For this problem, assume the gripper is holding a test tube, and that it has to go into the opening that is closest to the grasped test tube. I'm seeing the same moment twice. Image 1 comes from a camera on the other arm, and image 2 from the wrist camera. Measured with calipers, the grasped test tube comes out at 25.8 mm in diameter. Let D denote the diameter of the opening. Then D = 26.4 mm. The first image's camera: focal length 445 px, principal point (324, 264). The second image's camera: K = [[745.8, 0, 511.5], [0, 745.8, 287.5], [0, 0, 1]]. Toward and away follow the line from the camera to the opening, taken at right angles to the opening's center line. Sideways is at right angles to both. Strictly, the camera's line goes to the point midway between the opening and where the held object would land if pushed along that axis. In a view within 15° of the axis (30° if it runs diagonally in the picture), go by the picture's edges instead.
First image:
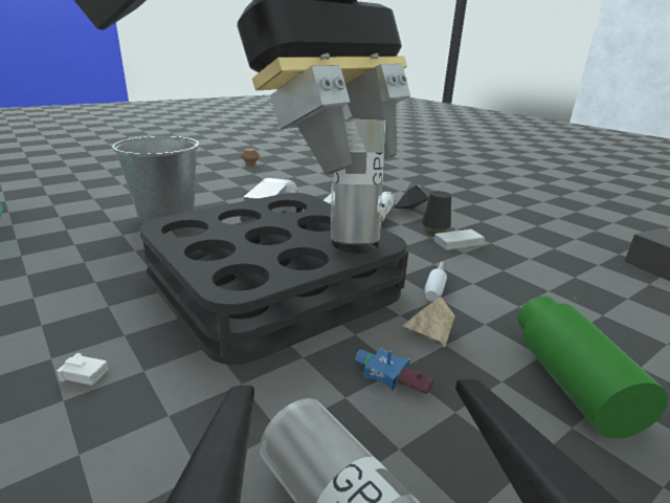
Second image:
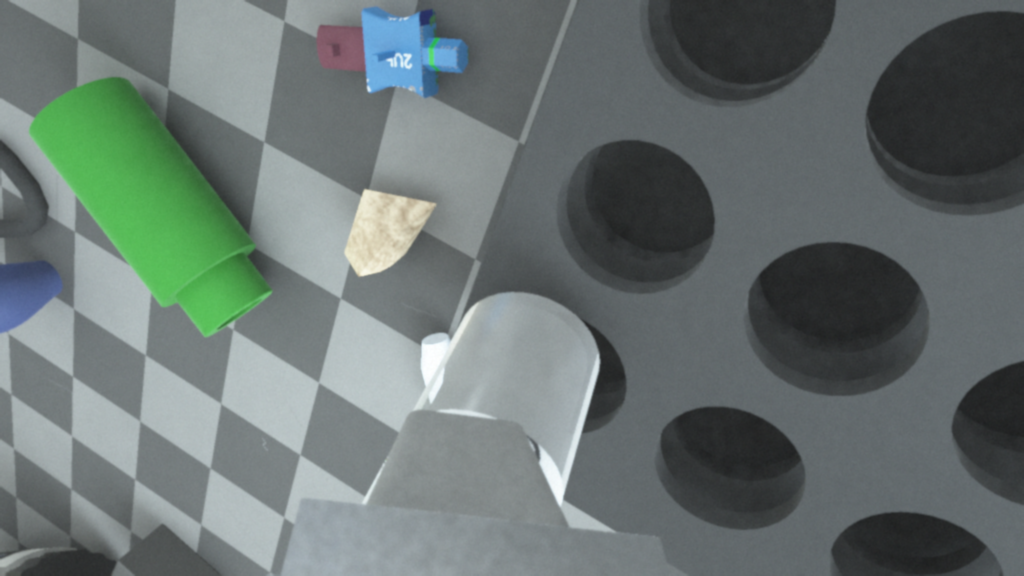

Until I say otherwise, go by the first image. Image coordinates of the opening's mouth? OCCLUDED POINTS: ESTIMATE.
(355, 242)

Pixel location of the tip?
(355, 240)

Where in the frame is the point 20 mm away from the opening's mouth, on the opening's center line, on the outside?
(357, 208)

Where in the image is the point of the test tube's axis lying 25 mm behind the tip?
(356, 192)

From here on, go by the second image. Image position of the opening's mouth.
(558, 374)

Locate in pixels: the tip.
(529, 348)

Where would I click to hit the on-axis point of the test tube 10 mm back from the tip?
(514, 385)

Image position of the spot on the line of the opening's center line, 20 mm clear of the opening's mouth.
(516, 433)

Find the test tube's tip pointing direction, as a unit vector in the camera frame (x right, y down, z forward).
[0.27, -0.56, 0.78]

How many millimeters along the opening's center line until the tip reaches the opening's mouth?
5 mm

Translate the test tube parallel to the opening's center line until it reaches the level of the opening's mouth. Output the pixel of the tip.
(540, 334)

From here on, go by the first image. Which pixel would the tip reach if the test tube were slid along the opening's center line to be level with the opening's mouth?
(354, 249)

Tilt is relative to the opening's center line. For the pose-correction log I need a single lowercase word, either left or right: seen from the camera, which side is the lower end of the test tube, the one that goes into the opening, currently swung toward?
right

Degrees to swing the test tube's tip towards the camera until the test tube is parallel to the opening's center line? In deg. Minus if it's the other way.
-12.1

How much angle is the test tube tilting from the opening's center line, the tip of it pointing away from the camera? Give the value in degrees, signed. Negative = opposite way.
-12.1

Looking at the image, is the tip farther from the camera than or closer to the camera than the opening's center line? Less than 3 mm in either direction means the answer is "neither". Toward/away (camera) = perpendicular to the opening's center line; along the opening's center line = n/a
closer

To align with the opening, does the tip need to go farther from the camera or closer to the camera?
farther

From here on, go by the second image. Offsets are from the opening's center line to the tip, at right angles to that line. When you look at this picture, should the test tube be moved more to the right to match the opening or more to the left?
right
